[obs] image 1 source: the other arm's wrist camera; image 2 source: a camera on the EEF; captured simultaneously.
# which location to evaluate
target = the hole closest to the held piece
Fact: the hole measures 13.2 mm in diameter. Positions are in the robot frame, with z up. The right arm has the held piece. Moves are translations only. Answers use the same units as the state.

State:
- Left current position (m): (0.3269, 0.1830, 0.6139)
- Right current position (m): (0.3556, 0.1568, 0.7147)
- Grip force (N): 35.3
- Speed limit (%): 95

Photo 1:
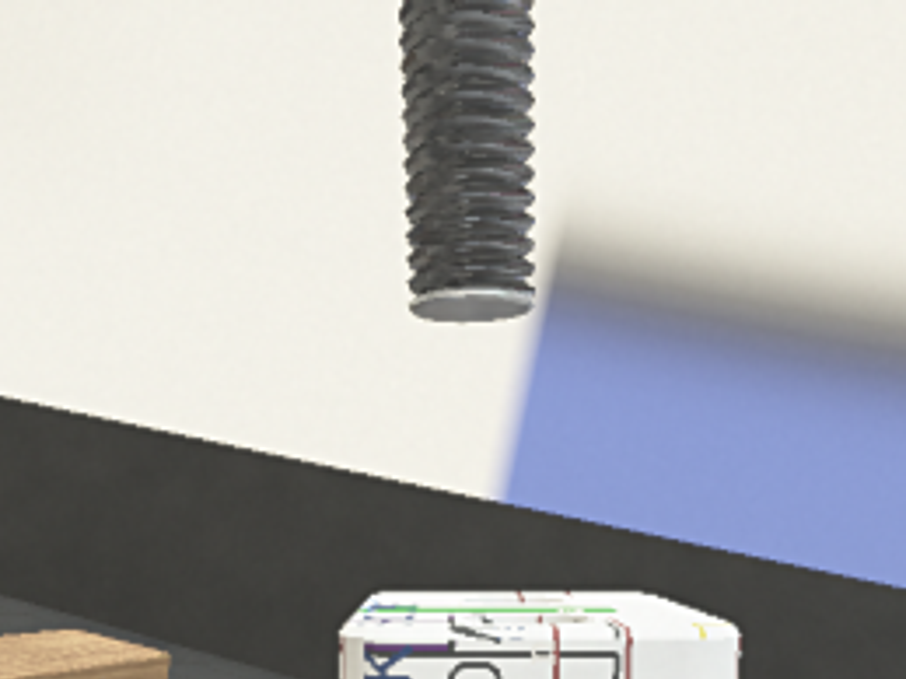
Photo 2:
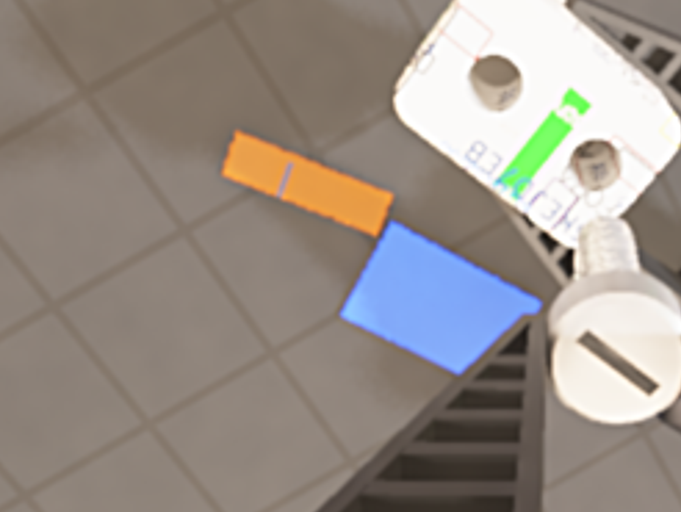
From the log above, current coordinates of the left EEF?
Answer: (0.3269, 0.1830, 0.6139)
